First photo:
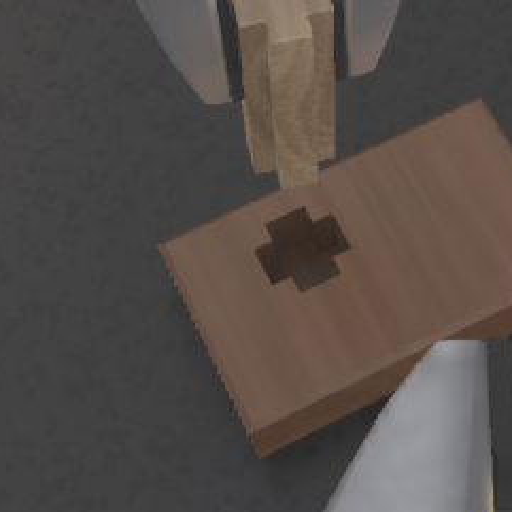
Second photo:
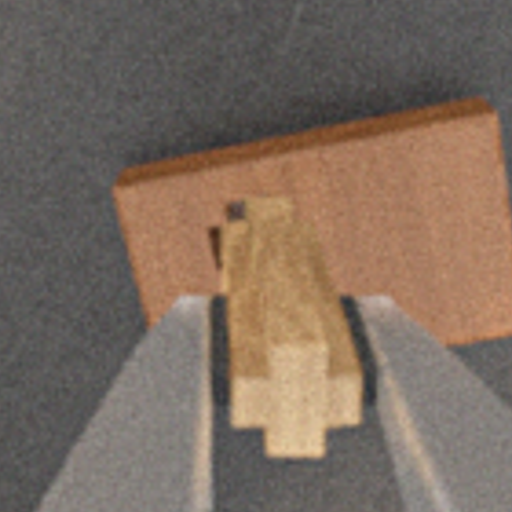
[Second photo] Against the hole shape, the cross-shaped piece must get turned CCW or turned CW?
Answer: CCW
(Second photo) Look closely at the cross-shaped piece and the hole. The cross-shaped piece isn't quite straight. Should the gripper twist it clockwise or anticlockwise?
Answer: anticlockwise
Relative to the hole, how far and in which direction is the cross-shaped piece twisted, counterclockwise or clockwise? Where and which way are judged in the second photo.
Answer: It's twisted 13° clockwise.
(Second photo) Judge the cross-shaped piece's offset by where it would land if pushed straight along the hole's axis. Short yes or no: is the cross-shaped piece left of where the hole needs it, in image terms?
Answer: No
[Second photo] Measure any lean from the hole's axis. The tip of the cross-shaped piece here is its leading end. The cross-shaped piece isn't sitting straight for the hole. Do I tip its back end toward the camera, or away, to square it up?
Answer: Toward
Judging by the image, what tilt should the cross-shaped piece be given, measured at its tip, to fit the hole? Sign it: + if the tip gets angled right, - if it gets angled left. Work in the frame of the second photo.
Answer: 5°
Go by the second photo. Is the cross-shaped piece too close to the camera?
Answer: Yes.
